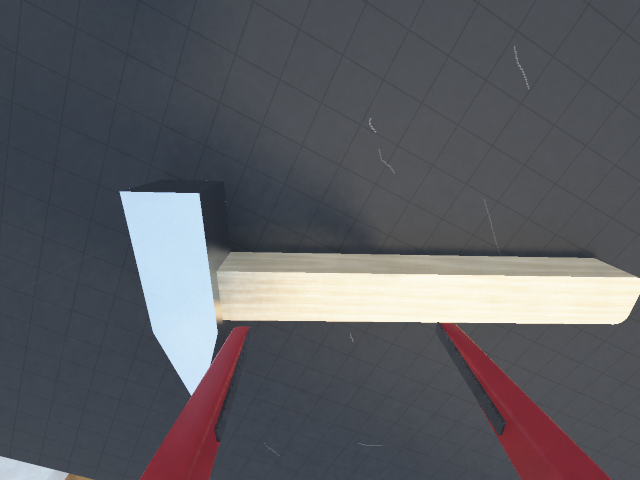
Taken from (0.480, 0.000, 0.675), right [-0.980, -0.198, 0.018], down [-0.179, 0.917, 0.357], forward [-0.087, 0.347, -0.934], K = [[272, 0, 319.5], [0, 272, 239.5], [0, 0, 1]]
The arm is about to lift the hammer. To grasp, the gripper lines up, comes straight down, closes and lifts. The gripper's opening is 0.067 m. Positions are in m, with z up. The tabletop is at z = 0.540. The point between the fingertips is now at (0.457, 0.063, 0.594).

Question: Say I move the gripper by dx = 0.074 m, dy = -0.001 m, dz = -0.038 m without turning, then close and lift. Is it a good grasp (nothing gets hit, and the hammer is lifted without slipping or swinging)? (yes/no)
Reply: yes
